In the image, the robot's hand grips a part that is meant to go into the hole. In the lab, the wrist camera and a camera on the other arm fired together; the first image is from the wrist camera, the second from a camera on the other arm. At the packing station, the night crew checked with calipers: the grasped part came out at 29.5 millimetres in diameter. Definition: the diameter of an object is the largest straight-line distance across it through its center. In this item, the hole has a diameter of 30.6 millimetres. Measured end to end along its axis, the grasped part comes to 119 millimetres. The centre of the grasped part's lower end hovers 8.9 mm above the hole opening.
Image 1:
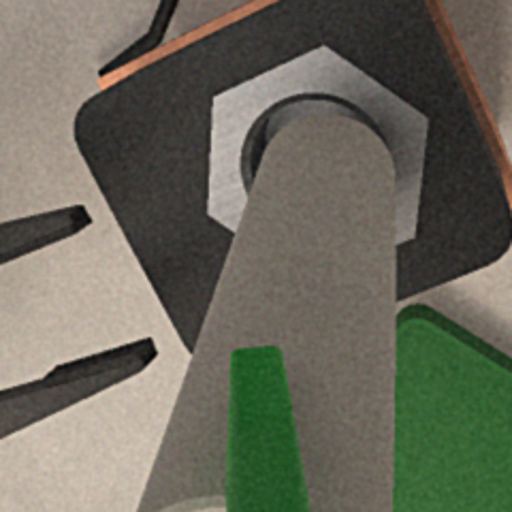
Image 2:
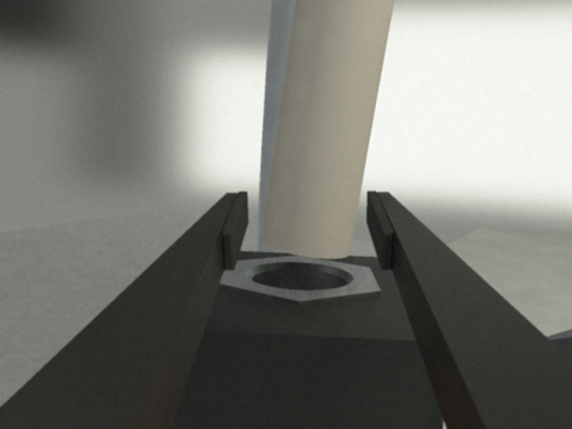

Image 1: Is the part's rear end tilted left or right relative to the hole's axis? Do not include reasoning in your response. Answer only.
Right

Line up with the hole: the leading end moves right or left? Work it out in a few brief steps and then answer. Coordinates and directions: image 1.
Leading end at [327, 178], hole at [315, 167]
Gap along the axis ≈ 8.9 mm
Pushed straight in, it lands at [330, 167]
Its miss has a component of 14.8 px right
Scale that way ≈ 4.42 px/mm
Offset = 14.8 / 4.42 = 3.3 mm
=> Left

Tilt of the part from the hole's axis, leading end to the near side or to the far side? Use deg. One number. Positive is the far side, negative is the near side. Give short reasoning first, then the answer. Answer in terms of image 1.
If it were straight, the part would be seen about 17° from end-on
It's seen about 23° from end-on
Its rear end leans 23 - 17 = 6° to the far side, so its leading end points to the near side
=> -6

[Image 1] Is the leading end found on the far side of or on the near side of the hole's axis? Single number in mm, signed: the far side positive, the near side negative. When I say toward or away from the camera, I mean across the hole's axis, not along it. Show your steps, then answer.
Image 1: leading end at [327, 178], hole at [315, 167]
Image 2: leading end at [305, 245], hole at [299, 274]
Let g be the gap along the axis, d the offset away from image 1's camera, and s the offset to the right in image 1
s ≈ 3.3 mm
In image 1 it looks 1.1 mm out along the axis: 0.29 g + 0.96 d - 0.03 s = 1.1
In image 2 it looks 9.5 mm out along the axis: 0.97 g - 0.18 d + 0.18 s = 9.5
Solving: g = 8.9 mm, d = -1.4 mm
=> -1.4

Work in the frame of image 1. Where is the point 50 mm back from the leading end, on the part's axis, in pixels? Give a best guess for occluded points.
[307, 291]

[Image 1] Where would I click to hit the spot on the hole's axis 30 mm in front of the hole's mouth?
[297, 208]

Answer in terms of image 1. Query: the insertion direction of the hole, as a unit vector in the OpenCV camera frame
[0.19, -0.29, 0.94]

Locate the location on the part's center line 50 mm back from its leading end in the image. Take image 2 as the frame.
[330, 90]

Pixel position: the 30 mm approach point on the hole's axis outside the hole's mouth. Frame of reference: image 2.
[303, 182]

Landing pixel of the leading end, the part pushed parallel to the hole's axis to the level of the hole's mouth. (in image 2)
[303, 272]

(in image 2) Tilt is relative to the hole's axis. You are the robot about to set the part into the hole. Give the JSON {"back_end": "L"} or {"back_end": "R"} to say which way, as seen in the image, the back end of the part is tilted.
{"back_end": "R"}

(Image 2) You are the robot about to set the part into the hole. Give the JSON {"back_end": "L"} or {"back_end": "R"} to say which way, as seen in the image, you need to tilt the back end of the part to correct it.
{"back_end": "L"}
